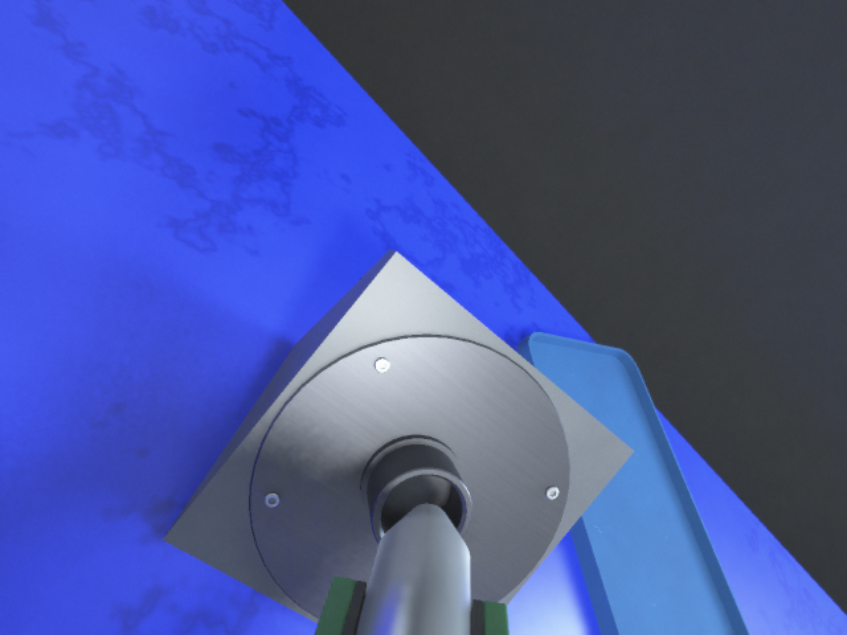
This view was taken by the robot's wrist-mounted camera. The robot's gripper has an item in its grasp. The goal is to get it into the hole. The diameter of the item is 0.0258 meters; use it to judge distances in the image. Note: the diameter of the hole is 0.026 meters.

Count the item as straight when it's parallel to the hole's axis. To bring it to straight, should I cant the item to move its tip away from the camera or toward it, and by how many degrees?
Tip away from the camera, 1.5°

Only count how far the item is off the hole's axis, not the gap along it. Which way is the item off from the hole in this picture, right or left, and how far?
Right, 1.2 mm

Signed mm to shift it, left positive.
1.2 mm

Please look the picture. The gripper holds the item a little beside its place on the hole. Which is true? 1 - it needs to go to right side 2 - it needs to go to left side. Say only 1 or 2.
2

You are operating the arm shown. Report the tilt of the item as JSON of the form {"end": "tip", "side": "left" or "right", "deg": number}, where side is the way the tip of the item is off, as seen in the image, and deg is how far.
{"end": "tip", "side": "right", "deg": 17.9}

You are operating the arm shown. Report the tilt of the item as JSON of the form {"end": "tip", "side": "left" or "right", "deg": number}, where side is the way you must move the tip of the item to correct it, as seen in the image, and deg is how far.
{"end": "tip", "side": "left", "deg": 17.9}
